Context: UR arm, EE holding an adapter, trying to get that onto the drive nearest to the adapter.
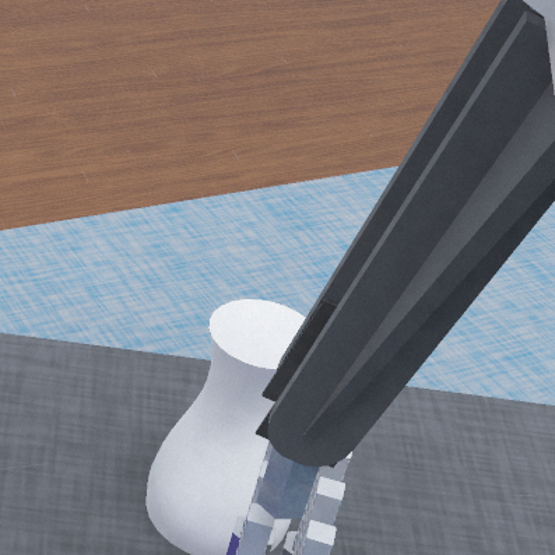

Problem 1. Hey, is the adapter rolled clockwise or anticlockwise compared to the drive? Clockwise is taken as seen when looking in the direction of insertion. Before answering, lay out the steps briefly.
Across its leading end, its midline runs from (259, 494) to (305, 511)
Matched to the drive, that would run from (259, 495) to (305, 509)
So it's rolled about 6° clockwise
=> clockwise
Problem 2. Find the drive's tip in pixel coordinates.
(262, 514)
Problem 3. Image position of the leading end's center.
(282, 502)
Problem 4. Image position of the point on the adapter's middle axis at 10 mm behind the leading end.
(292, 471)
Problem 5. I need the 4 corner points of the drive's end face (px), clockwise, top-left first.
(251, 502), (277, 509), (273, 527), (246, 519)
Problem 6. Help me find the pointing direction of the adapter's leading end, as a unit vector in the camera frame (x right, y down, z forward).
[-0.12, 0.75, 0.65]
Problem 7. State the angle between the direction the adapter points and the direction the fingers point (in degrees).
14°
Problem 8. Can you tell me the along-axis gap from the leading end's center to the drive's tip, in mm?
5.6 mm
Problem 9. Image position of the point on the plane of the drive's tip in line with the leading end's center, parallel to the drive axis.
(277, 519)
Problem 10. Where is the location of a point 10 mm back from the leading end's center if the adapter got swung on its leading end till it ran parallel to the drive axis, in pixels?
(292, 471)
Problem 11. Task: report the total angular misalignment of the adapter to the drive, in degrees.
0°
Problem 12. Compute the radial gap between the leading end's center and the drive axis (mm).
3.6 mm
